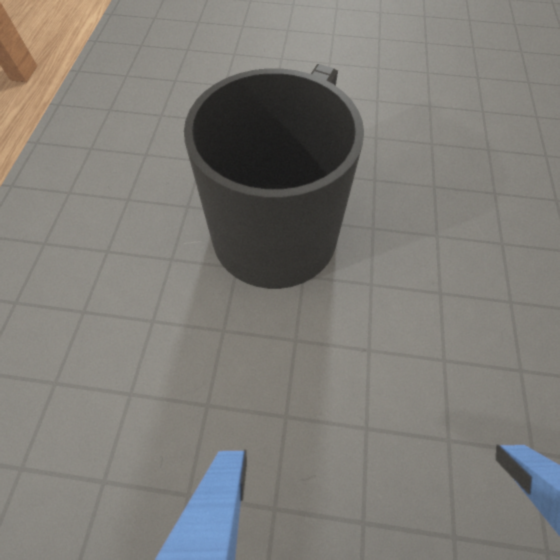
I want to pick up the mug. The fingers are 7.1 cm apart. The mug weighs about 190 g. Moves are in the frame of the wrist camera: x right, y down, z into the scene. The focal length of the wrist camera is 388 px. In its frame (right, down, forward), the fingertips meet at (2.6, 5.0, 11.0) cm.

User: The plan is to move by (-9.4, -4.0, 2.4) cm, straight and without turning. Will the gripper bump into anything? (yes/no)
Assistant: no
